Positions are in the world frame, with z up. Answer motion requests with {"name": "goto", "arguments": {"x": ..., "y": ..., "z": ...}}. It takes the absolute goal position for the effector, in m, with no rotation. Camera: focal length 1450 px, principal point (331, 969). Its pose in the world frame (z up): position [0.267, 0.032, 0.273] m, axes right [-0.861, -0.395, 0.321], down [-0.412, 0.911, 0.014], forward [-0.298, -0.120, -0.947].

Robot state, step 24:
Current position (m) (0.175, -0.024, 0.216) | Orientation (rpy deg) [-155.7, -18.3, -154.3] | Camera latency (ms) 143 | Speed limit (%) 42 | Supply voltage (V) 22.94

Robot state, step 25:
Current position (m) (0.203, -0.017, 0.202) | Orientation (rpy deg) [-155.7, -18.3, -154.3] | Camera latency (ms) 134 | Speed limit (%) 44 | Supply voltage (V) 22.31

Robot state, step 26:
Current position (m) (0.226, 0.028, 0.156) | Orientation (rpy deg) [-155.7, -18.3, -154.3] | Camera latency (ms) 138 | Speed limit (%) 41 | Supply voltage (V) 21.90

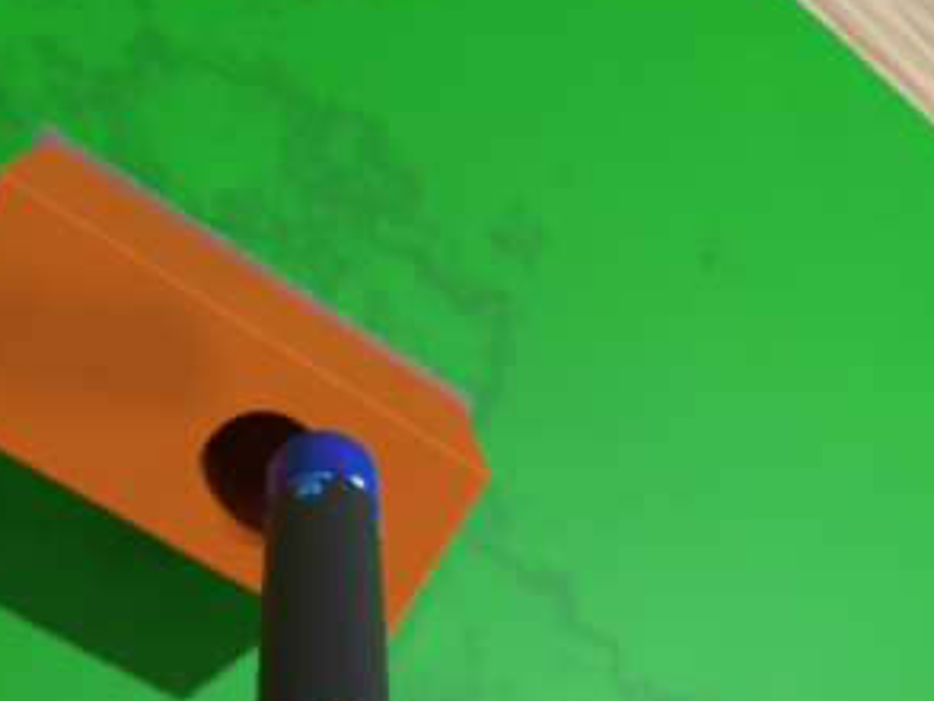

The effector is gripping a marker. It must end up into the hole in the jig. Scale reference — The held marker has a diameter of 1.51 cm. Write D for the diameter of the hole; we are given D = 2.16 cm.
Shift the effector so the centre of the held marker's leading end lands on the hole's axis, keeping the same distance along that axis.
{"name": "goto", "arguments": {"x": 0.229, "y": 0.038, "z": 0.149}}
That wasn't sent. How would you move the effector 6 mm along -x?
{"name": "goto", "arguments": {"x": 0.220, "y": 0.028, "z": 0.156}}
